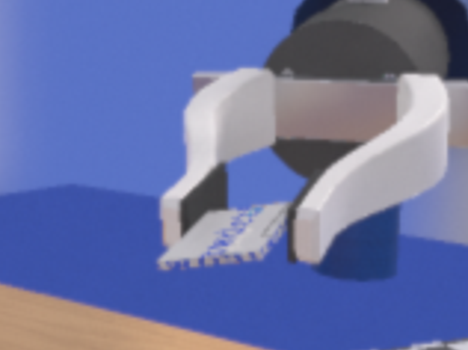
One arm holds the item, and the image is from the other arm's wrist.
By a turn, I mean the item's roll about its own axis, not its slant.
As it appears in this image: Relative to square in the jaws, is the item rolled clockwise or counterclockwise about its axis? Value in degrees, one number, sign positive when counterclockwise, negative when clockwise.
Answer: 12

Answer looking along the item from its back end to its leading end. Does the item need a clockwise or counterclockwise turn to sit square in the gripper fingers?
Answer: counterclockwise

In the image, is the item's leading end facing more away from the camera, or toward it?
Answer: toward

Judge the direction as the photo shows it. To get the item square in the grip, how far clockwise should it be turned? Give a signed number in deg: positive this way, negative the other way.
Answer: 12
